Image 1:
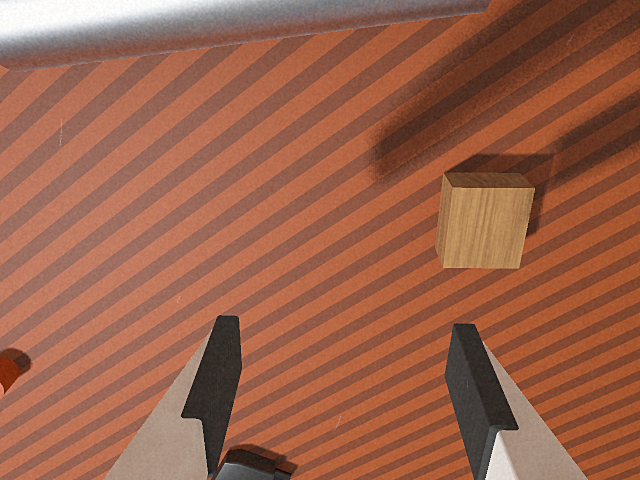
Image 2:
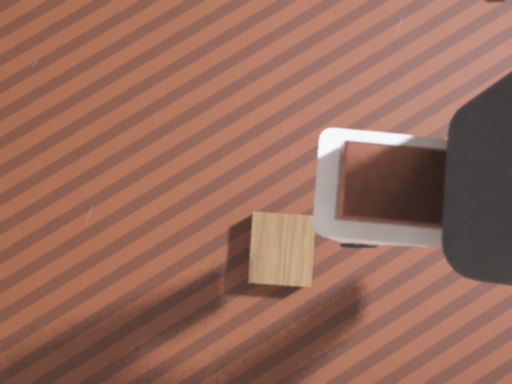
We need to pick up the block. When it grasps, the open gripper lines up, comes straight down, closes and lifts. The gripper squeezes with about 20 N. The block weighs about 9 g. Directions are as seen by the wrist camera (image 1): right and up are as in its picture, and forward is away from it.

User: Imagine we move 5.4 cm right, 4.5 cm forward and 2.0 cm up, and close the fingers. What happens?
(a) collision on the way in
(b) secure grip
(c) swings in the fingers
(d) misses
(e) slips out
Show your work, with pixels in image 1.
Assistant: Open fingertips: (407, 262) and (563, 267)
Their height above the table: 2.1 cm
Way in: clear.
Between the pads: nothing. They close 0.4 cm short of it.
Answer: d

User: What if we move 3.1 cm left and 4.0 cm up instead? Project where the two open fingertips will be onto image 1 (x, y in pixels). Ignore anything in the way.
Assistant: (127, 196) and (333, 202)

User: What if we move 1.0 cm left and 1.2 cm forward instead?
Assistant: (212, 334) and (403, 341)

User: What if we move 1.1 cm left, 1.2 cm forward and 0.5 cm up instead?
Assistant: (208, 319) and (399, 326)

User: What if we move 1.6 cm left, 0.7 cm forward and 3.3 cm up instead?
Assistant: (189, 225) and (385, 231)
